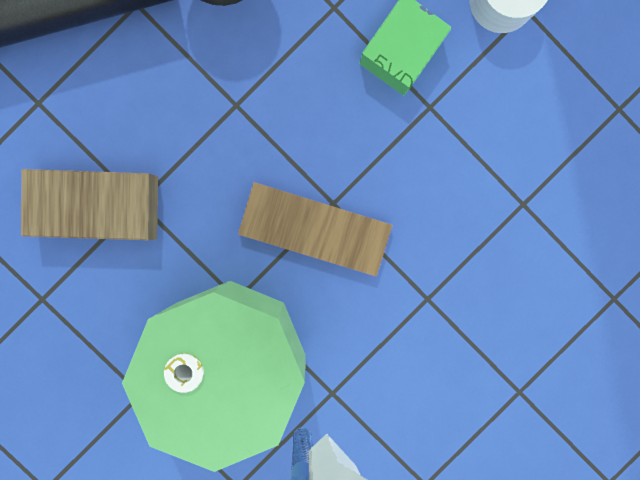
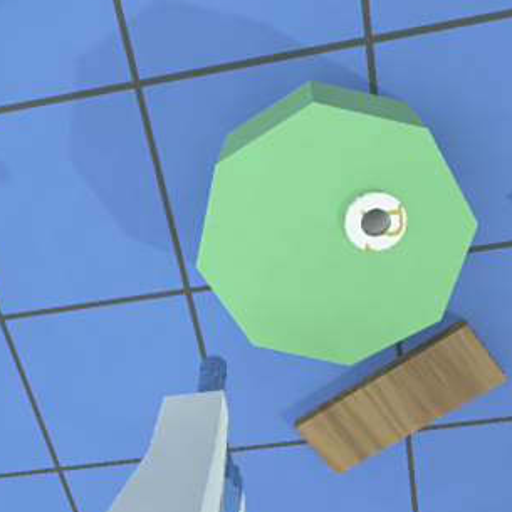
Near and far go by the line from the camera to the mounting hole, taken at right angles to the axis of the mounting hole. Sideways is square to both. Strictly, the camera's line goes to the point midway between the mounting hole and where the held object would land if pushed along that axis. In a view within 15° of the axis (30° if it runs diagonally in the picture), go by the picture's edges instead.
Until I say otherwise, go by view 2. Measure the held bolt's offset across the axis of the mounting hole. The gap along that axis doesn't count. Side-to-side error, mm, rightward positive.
-35.8 mm

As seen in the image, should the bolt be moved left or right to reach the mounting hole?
Right

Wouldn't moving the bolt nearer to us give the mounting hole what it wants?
Yes

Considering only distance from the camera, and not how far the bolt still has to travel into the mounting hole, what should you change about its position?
Move it closer to the camera
